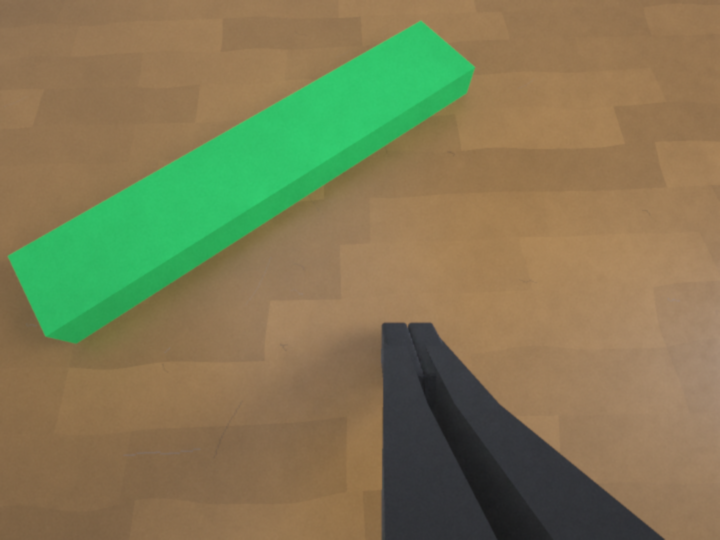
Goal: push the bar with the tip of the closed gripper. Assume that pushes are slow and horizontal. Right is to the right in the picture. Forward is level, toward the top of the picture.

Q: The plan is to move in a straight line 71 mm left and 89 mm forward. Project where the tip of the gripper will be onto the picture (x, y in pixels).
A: [225, 128]

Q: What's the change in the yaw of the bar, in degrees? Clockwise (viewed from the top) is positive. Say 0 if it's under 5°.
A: 31
